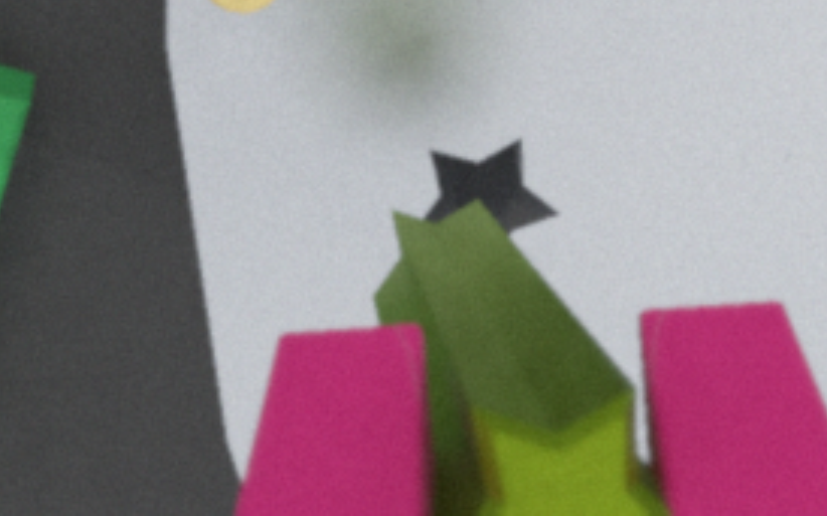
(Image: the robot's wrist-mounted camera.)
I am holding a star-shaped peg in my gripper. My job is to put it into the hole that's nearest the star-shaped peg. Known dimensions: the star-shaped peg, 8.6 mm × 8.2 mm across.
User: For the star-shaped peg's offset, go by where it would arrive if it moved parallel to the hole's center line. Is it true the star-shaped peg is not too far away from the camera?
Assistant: Yes
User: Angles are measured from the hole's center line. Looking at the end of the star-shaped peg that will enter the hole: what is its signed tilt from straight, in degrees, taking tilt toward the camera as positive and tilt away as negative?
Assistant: -22°
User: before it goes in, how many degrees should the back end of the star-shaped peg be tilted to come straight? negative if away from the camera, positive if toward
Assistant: -22°
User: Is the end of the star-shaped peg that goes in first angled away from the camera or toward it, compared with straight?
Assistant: away
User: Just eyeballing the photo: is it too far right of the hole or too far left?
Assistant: It's too far left.
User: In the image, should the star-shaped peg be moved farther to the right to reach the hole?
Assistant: Yes
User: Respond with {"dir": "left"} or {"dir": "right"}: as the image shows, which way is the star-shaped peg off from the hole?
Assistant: {"dir": "left"}
